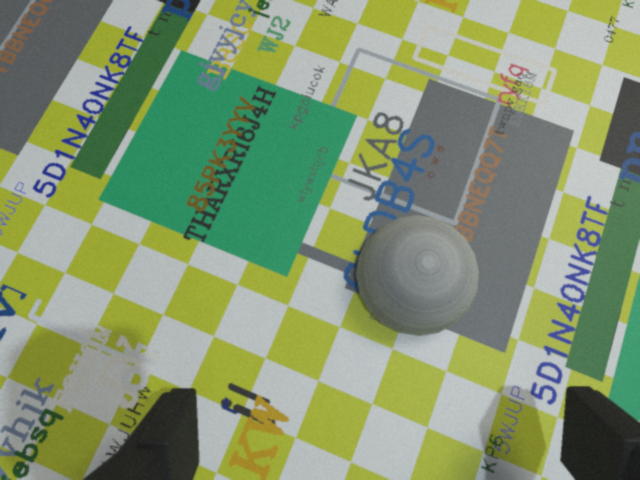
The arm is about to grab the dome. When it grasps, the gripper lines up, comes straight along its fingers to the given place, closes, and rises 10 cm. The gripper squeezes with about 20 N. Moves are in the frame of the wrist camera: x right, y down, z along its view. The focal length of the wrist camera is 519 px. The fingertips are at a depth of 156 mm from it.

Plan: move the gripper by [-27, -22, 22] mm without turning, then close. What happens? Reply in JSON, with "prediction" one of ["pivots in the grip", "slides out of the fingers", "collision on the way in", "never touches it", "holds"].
{"prediction": "collision on the way in"}
